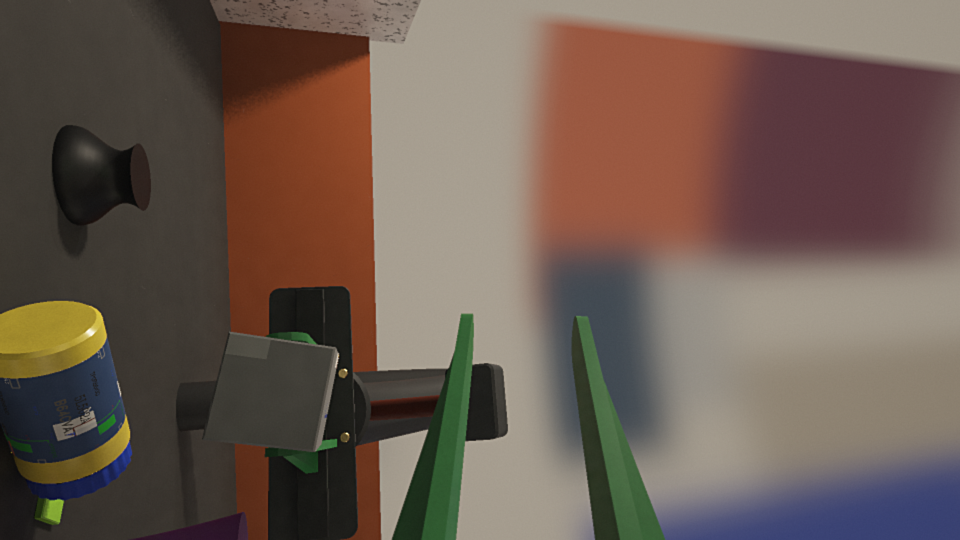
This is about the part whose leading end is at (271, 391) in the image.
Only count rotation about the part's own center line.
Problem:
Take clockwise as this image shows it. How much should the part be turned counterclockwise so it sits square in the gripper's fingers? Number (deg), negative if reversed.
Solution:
12.5

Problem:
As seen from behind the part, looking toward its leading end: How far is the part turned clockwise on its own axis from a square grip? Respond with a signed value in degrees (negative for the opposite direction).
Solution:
-12.5
